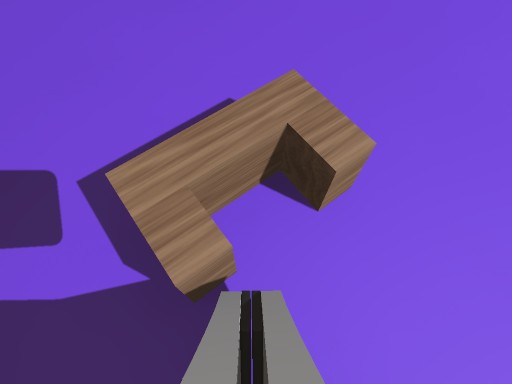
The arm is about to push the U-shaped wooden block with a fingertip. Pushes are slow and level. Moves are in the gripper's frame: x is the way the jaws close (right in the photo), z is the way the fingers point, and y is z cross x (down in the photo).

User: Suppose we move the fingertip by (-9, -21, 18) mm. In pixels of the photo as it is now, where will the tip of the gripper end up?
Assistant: (220, 222)

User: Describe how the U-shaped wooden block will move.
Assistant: It slides, and turns clockwise by about 20° (seen from above).

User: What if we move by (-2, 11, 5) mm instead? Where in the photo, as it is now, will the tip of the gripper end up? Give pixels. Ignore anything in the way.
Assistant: (245, 340)

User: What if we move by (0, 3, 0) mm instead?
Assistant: (251, 326)
